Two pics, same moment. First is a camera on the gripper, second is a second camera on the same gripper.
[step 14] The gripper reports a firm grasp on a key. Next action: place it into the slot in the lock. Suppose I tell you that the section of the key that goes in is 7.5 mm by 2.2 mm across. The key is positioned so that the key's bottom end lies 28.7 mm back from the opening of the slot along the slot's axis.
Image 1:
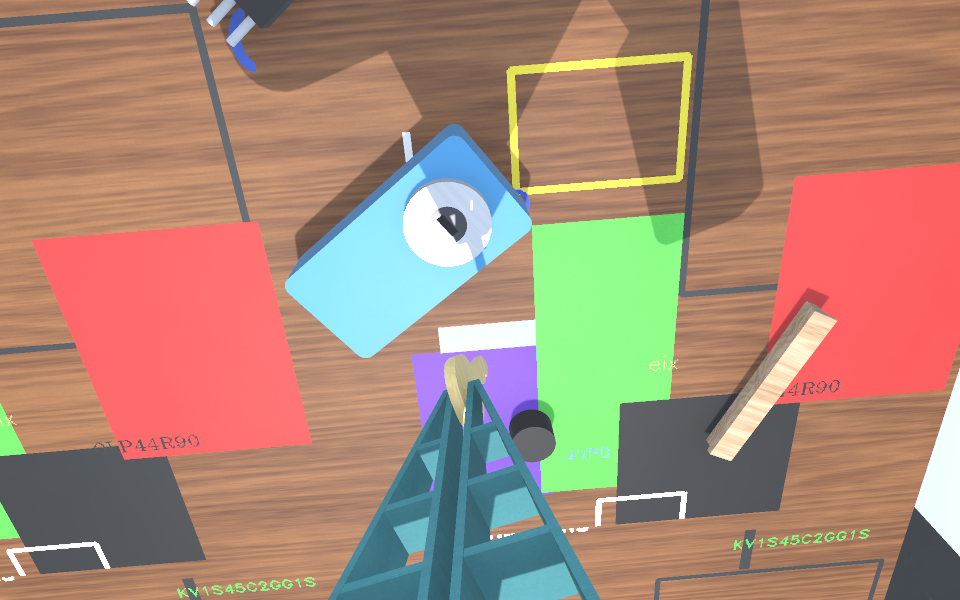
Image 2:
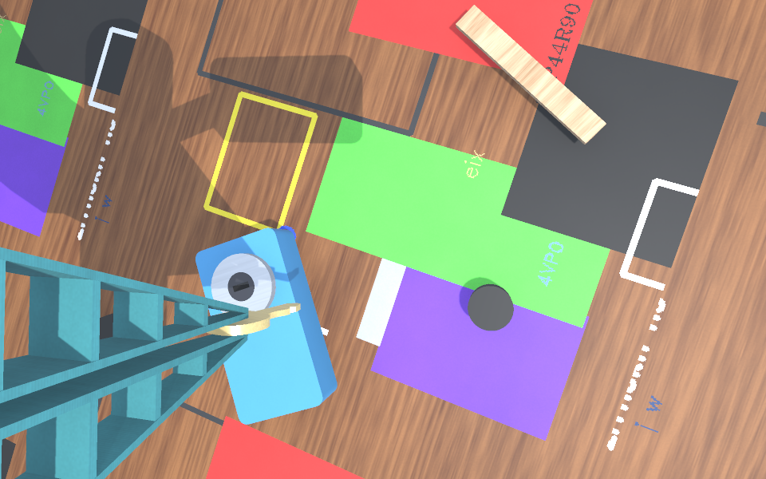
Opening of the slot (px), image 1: (447, 225)
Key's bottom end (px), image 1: (483, 364)
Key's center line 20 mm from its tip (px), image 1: (471, 381)
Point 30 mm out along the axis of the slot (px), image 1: (447, 258)
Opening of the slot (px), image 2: (241, 286)
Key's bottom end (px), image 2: (298, 306)
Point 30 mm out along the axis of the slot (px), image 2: (204, 292)
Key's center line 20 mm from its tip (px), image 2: (259, 316)
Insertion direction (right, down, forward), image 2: [0.21, 0.02, 0.98]
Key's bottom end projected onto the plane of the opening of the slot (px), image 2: (322, 298)
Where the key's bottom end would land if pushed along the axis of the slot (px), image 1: (479, 323)
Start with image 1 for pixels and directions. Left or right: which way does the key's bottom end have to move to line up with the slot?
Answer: Left
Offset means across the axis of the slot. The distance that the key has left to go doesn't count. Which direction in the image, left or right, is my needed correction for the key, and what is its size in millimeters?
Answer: Left, 9.8 mm
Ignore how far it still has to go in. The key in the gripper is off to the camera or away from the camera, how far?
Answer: Away from the camera, 38.9 mm.
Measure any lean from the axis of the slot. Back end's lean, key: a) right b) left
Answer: b
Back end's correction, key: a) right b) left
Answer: a
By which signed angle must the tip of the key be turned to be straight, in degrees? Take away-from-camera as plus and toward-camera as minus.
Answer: -18°
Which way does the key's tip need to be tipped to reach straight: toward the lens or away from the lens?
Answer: Toward the lens, by 18°.
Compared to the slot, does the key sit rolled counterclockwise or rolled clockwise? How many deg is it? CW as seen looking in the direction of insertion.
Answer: 19 degrees clockwise
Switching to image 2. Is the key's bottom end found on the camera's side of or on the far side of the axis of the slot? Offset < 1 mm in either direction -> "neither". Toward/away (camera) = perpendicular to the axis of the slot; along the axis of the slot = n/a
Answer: Camera's side
